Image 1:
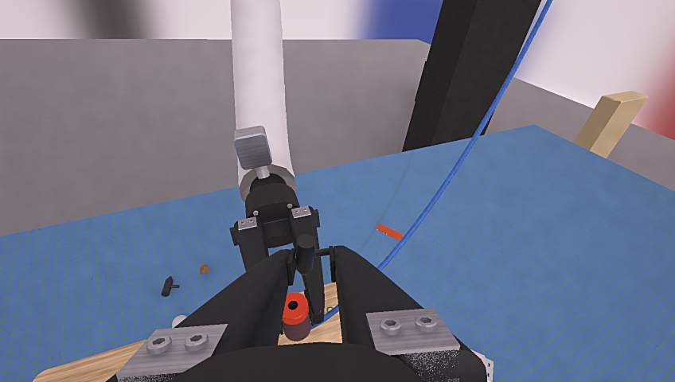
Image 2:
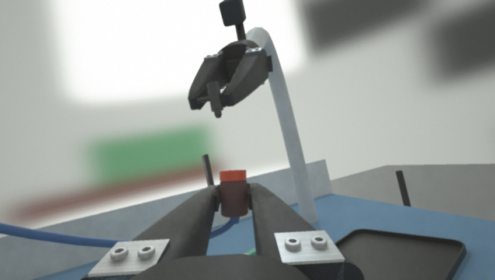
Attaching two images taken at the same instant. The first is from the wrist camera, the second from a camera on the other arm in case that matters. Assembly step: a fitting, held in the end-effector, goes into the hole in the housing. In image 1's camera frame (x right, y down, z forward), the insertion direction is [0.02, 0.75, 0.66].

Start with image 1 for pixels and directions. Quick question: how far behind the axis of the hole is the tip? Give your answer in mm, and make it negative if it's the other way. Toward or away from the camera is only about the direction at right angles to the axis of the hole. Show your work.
Image 1: tip at [303, 272], hole at [292, 305]
Image 2: tip at [218, 117], hole at [232, 170]
Let g be the gap along the axis, d the offset away from image 1's camera, and s the offset to the right in image 1
s ≈ 9.9 mm
In image 1 it looks 16.2 mm out along the axis: 0.52 g + 0.86 d - 0.03 s = 16.2
In image 2 it looks 42.2 mm out along the axis: 1.0 g - 0.02 d = 42.2
Solving: g = 42.1 mm, d = -6.3 mm
So: -6.3
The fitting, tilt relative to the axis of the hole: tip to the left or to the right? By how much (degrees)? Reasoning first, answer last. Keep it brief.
Tip at [303, 272]
20 mm back along its center line: [305, 251]
If it were straight, that would be at [300, 251]
The difference has a component of 4.7 px to the right
At about 1.83 px/mm, that's 4.7 / 1.83 = 2.6 mm
Its back end leans asin(2.6 / 20) = 7° that way, so its tip points to the left
So: left, 7°
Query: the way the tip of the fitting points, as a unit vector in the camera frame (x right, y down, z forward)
[-0.12, 0.75, 0.65]
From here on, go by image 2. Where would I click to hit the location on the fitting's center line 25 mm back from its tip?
[213, 88]
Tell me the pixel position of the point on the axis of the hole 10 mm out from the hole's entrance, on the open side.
[232, 157]
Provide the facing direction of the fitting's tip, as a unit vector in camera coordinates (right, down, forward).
[0.18, 0.98, -0.13]
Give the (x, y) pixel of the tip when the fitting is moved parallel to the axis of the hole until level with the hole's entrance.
[220, 170]
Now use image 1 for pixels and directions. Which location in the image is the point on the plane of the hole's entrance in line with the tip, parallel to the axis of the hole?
[308, 309]
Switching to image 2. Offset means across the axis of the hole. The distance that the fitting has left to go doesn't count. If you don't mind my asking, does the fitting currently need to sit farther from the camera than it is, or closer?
closer
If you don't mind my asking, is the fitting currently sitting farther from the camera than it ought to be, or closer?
farther
